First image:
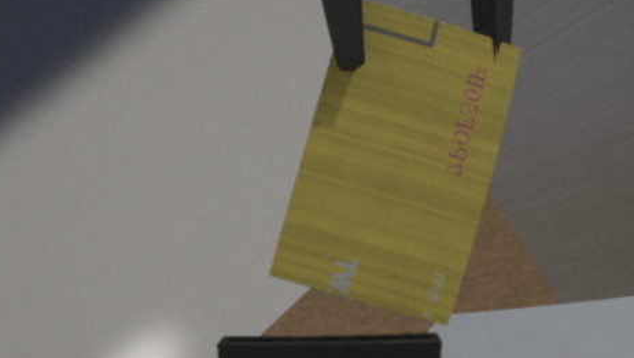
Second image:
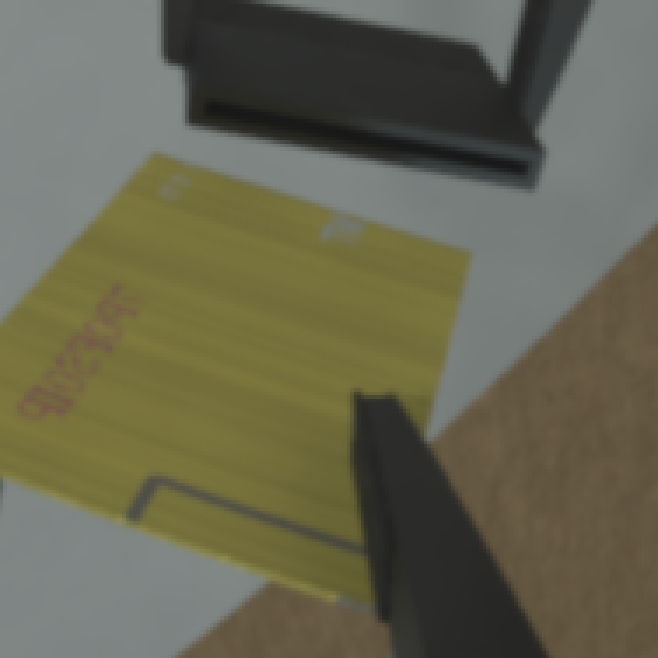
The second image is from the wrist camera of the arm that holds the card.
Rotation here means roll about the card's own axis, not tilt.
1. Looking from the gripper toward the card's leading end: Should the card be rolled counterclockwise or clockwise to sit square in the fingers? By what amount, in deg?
Counterclockwise, 15°
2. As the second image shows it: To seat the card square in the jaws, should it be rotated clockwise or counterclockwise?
Counterclockwise
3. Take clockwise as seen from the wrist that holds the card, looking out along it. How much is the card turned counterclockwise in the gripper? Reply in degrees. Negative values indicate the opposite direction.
-15
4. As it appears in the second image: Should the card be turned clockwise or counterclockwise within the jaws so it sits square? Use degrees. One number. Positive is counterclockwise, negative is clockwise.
15
